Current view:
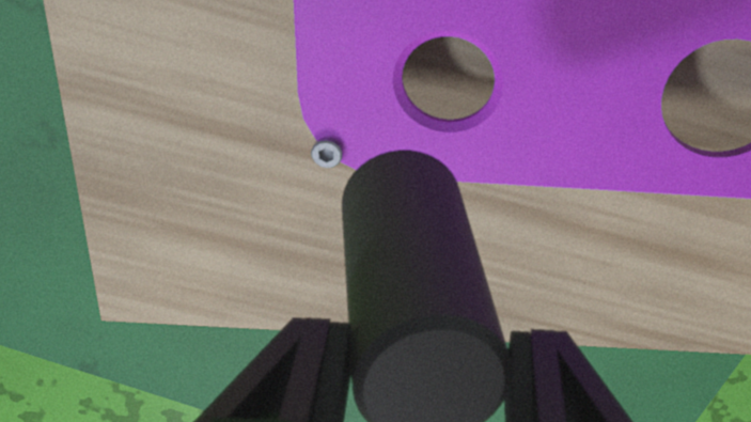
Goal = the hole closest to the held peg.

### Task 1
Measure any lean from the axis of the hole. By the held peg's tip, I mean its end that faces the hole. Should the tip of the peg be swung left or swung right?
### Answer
It should be swung right.

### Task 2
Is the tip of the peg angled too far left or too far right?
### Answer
Too far left

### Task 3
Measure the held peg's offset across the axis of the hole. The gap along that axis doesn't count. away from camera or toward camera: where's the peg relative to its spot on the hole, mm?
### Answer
toward camera, 0.7 mm

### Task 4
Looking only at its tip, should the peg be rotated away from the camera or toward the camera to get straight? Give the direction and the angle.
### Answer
Toward the camera, 4°

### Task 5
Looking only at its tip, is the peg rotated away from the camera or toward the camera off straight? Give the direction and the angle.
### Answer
Away from the camera, 4°

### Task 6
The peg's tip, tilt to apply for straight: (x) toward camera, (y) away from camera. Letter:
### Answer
x

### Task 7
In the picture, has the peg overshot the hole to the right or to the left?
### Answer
It has overshot to the left.

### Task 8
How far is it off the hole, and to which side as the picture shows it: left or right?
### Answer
4.3 mm to the left

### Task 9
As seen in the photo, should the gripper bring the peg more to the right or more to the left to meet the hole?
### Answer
It should bring it more to the right.
